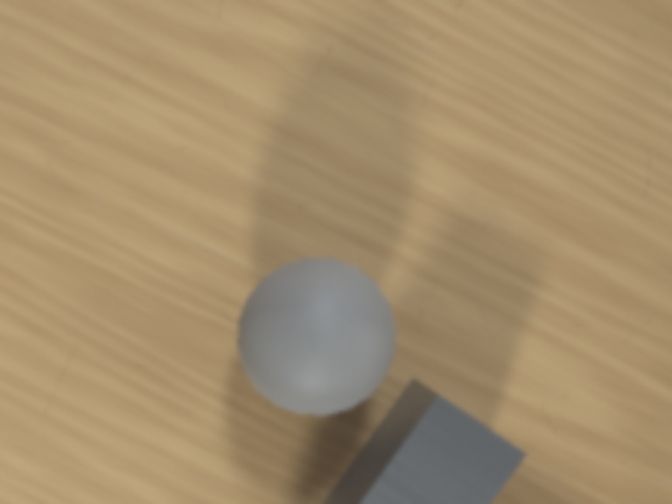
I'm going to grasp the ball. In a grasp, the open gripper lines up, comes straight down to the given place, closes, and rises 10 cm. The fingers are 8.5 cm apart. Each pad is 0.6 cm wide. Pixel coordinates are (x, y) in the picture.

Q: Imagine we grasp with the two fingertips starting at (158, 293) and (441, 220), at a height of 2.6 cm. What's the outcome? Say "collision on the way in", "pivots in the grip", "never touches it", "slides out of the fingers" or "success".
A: slides out of the fingers
